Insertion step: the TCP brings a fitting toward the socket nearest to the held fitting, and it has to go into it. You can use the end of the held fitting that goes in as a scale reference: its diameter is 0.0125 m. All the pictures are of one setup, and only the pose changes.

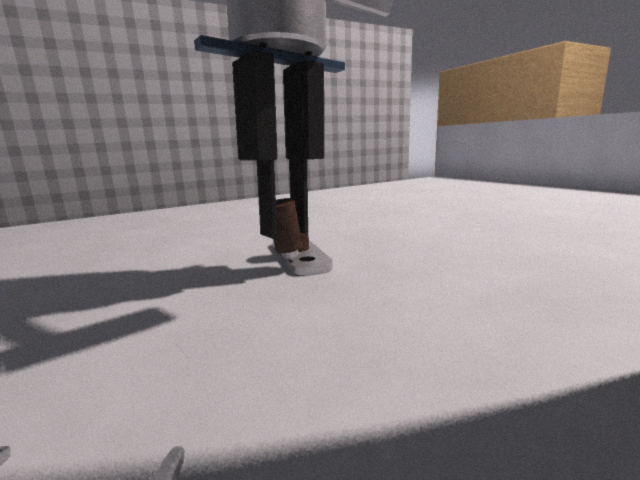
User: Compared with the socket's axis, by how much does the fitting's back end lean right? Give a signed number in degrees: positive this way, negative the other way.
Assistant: -6
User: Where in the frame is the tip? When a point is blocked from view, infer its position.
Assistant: [290, 255]
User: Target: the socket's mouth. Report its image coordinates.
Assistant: [307, 258]
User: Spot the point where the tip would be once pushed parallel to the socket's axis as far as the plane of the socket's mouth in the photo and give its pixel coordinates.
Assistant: [290, 260]
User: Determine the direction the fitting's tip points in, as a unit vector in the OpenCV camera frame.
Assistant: [0.15, 0.91, 0.39]

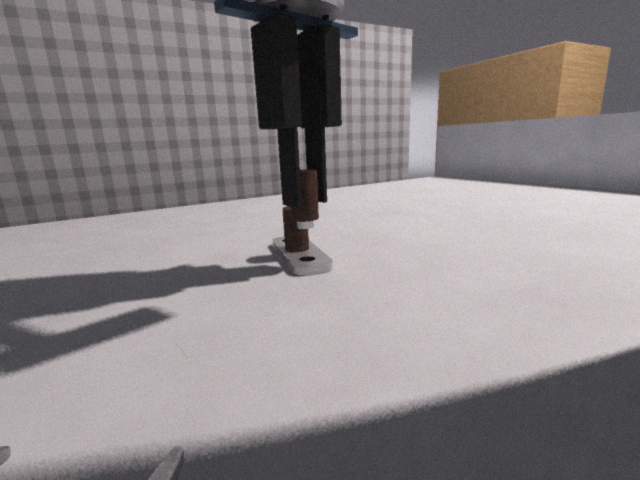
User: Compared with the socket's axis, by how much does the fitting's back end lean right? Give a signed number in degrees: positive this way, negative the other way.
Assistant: 0
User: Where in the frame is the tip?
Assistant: [305, 227]
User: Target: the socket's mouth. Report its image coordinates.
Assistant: [307, 258]
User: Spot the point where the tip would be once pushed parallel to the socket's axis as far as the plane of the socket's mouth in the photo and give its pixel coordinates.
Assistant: [307, 258]
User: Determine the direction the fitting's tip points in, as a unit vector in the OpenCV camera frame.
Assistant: [0.05, 0.96, 0.27]

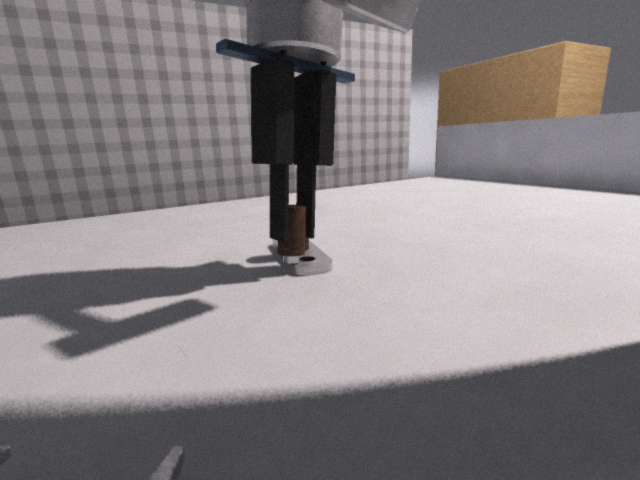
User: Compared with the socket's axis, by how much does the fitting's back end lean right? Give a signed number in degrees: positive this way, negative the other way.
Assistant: 4
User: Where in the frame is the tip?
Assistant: [291, 261]
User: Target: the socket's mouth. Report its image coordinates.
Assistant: [307, 258]
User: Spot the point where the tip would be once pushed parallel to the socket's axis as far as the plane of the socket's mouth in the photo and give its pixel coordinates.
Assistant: [291, 262]
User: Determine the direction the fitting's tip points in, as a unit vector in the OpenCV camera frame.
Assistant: [-0.03, 0.98, 0.21]

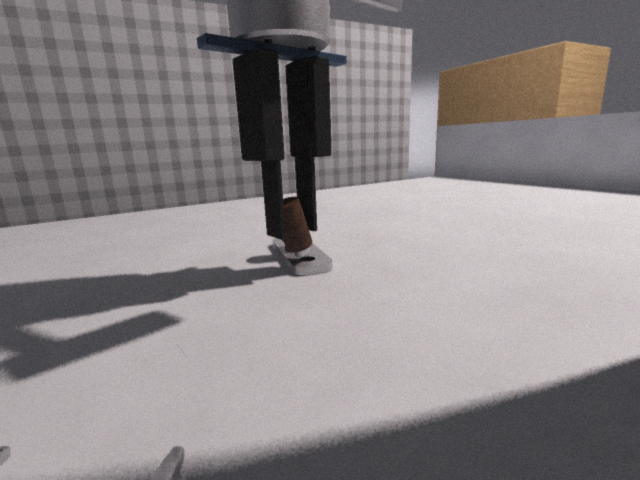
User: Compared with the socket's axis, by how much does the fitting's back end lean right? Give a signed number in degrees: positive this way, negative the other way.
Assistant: -14
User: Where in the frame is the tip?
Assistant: [302, 252]
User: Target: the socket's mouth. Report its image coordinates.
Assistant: [307, 258]
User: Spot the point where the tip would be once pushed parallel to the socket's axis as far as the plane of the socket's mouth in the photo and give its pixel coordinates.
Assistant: [302, 260]
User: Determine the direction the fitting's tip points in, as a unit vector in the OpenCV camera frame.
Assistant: [0.28, 0.86, 0.44]

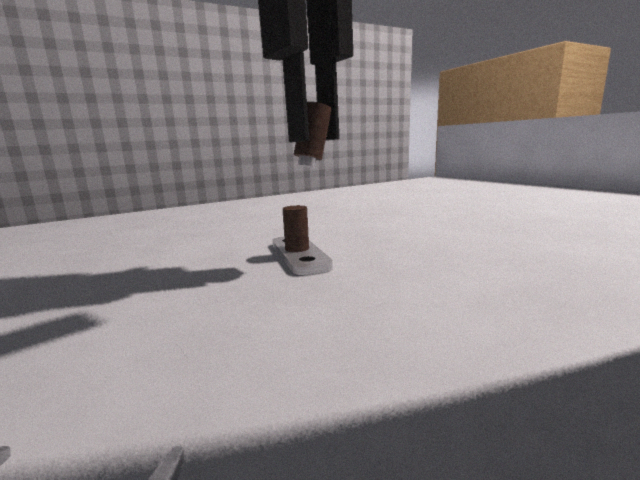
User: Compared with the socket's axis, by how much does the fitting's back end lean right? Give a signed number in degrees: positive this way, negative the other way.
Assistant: 13
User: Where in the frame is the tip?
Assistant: [306, 166]
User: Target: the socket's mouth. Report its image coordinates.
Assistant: [307, 258]
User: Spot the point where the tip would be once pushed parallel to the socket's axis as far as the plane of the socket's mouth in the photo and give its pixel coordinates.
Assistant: [310, 260]
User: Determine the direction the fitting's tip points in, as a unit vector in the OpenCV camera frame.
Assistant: [-0.18, 0.98, 0.10]

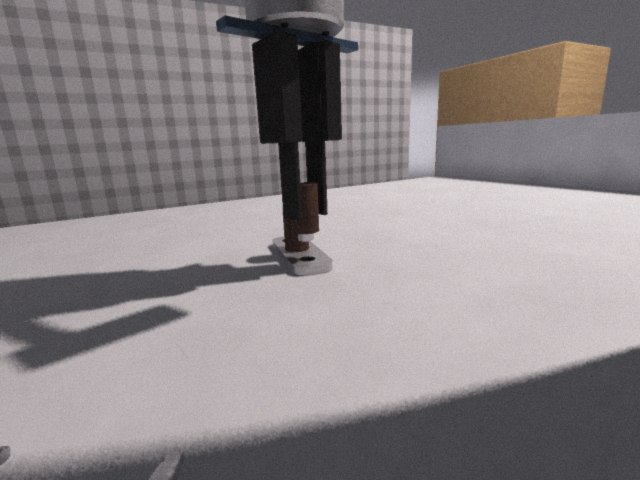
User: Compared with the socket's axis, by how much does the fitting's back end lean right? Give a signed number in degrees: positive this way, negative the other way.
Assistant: 0
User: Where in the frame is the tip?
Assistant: [306, 239]
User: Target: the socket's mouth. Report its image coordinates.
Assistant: [307, 258]
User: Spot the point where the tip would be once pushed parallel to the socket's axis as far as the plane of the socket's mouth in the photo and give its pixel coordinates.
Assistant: [307, 258]
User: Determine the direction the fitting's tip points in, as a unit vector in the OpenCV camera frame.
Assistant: [0.05, 0.96, 0.27]

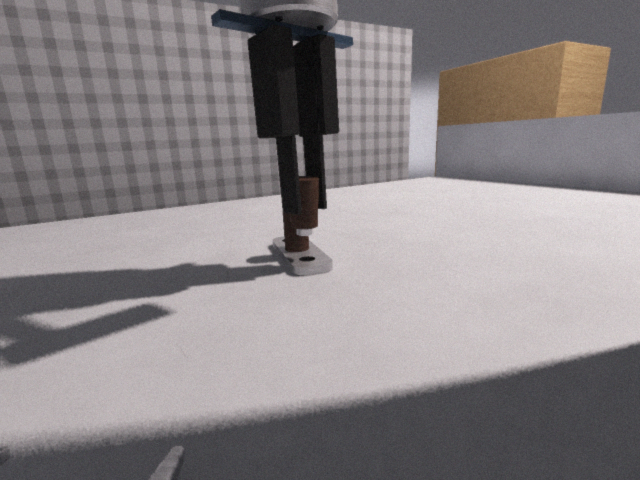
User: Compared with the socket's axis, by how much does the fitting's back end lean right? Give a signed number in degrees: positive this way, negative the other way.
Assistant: 3
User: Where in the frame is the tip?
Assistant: [304, 233]
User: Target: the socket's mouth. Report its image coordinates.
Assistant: [307, 258]
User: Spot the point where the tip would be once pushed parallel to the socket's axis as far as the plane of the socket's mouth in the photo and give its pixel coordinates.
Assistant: [305, 258]
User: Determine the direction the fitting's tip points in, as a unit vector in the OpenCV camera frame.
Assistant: [0.00, 0.94, 0.33]
